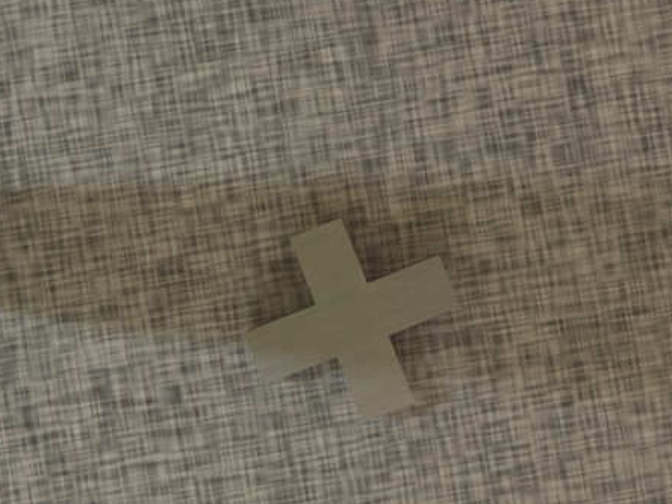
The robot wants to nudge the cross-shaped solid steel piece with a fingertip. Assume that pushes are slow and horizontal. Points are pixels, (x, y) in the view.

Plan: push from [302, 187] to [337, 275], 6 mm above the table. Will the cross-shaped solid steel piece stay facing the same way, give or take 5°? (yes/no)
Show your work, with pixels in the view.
In the view, it goes mostly down.
The center of mass is at [351, 317].
The push's line passes through the center of mass.
Pushing down, through the center of mass, slides it with almost no turn.
Answer: yes
